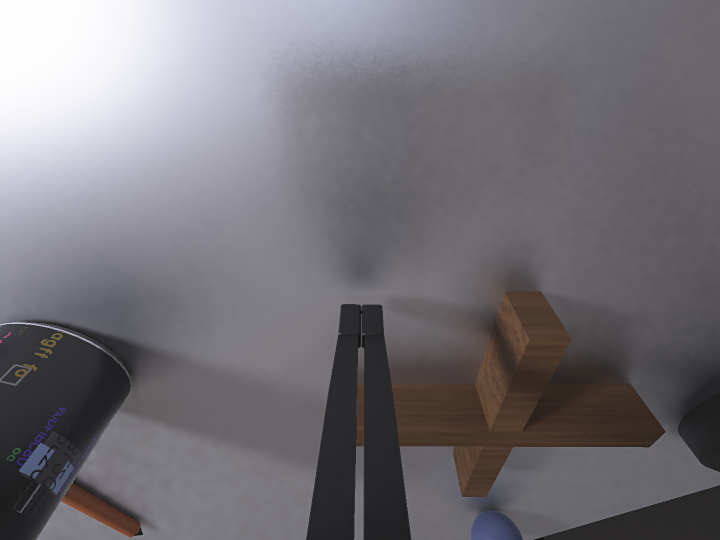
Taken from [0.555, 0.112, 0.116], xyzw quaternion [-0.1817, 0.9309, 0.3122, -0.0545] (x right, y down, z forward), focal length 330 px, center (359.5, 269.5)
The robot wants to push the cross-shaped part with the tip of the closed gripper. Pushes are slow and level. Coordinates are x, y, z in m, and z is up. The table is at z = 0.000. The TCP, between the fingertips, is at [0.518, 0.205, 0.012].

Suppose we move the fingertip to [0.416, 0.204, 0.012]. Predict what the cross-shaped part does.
It slides, and turns clockwise by about 25° (seen from above).
